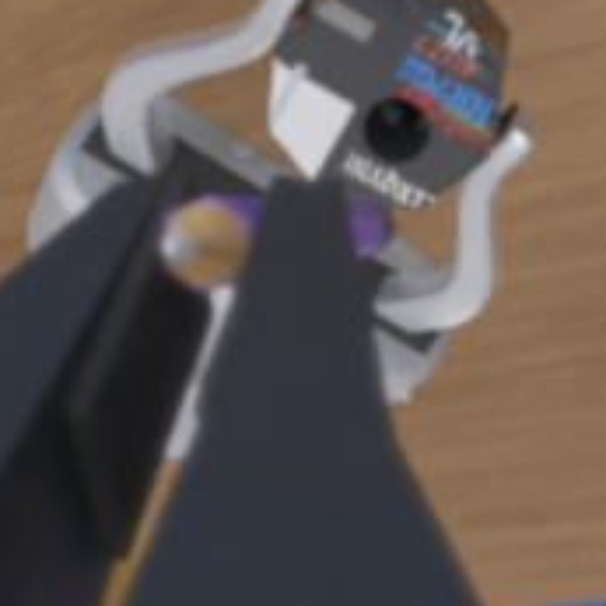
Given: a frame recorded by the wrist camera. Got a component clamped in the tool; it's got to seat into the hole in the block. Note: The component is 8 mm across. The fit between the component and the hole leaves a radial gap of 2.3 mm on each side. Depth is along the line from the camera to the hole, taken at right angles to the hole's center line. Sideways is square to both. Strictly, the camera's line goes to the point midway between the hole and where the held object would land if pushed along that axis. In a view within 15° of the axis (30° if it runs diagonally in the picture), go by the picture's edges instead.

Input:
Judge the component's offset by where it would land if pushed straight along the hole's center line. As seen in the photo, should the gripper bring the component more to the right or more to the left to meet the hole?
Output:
It should bring it more to the left.
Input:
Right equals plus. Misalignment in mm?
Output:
2.7 mm
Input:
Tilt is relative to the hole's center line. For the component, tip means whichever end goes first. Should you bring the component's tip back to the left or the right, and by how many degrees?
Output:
The left, 8.0°
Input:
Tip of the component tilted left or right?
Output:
Right
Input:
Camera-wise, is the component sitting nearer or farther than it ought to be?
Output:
nearer
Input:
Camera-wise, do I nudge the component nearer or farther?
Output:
farther
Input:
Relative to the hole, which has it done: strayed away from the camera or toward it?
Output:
toward
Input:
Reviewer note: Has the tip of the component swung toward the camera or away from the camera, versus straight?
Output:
The tip has swung 16.8° away from the camera.
